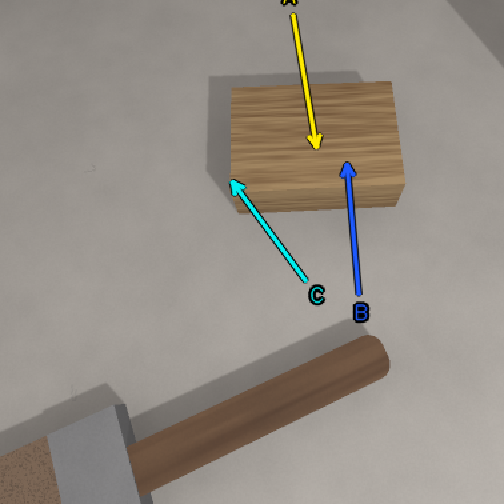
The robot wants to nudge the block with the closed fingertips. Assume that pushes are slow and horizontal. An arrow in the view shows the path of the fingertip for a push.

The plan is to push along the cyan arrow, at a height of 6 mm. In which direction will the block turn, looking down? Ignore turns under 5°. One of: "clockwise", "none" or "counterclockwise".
clockwise

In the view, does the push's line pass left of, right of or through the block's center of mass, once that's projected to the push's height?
Left of it

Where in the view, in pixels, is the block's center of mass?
[314, 147]

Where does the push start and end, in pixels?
From [305, 280] to [232, 182]
